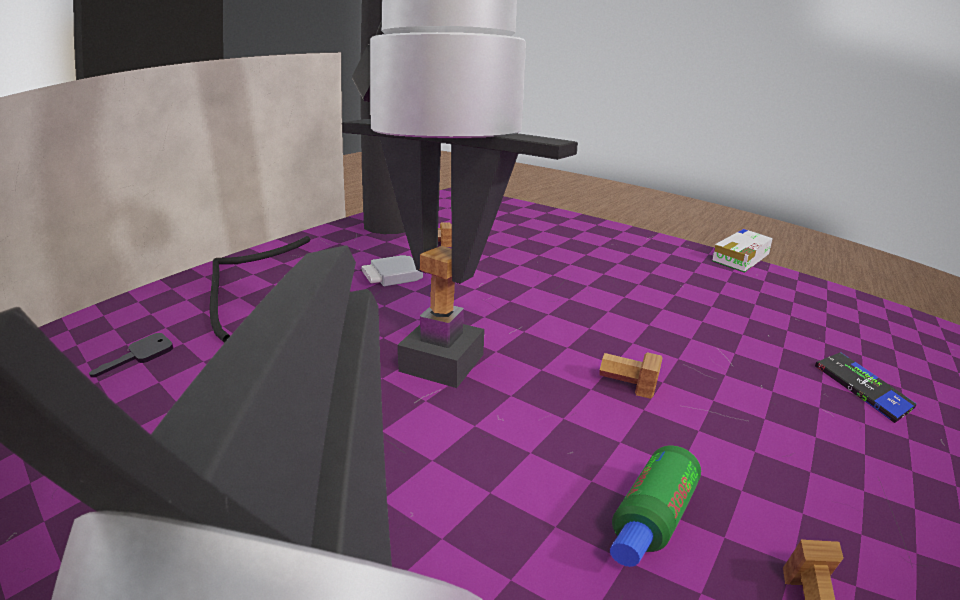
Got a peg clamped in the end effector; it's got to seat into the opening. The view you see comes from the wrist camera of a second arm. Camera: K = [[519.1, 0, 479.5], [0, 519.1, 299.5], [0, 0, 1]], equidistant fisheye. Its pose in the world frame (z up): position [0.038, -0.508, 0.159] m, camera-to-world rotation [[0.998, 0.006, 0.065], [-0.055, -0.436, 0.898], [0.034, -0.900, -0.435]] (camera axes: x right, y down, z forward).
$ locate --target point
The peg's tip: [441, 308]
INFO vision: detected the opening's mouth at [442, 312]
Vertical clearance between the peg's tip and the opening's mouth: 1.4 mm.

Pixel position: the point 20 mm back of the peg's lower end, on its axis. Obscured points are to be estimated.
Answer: [443, 274]
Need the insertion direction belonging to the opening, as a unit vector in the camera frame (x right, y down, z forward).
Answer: [-0.03, 0.90, 0.43]
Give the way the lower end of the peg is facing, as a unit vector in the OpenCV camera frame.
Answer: [-0.07, 0.91, 0.42]
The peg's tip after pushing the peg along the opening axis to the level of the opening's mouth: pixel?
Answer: [441, 311]
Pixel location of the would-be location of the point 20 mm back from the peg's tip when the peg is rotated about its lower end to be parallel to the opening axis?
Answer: [441, 274]
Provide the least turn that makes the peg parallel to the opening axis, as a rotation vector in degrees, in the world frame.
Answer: [1, -2, 0]
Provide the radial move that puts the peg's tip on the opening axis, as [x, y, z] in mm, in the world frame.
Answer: [0.2, -0.9, 0.0]
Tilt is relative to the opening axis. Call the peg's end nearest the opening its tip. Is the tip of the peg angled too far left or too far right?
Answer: Too far left
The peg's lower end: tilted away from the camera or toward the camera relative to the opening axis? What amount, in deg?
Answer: 1 degree toward
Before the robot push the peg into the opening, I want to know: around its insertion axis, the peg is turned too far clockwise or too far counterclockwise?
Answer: Too far clockwise
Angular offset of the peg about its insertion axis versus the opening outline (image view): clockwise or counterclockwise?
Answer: clockwise
